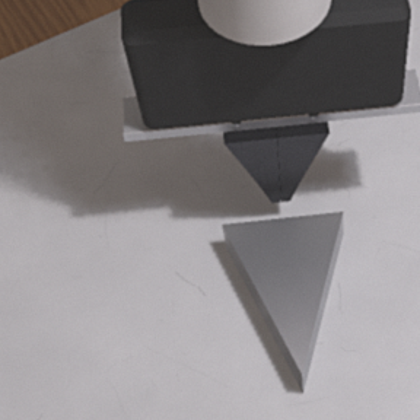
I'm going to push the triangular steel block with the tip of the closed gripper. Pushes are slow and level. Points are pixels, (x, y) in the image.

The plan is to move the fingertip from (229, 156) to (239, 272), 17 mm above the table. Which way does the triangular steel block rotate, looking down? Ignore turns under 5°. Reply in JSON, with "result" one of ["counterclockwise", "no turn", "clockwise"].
{"result": "counterclockwise"}
